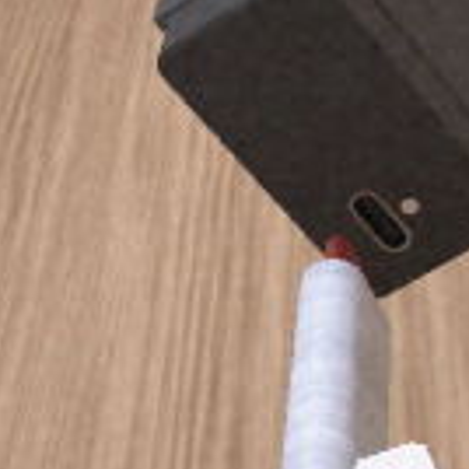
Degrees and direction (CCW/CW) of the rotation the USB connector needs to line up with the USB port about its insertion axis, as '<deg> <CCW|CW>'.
12 CCW
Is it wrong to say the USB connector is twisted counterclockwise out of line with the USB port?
Yes
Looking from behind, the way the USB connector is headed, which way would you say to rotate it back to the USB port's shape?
Counterclockwise.
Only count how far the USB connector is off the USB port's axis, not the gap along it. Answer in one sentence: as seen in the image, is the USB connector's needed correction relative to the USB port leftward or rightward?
Its needed correction is rightward.
